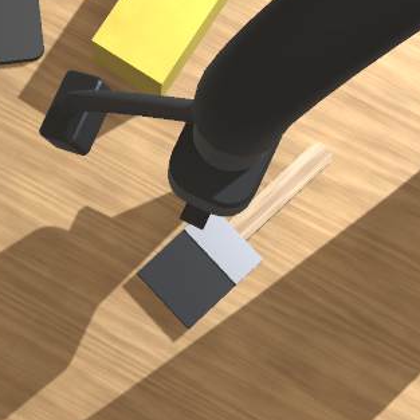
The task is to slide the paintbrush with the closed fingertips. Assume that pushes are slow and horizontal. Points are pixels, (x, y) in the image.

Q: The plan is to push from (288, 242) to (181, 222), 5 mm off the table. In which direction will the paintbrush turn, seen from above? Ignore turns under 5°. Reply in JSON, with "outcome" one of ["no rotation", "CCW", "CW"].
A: {"outcome": "CCW"}
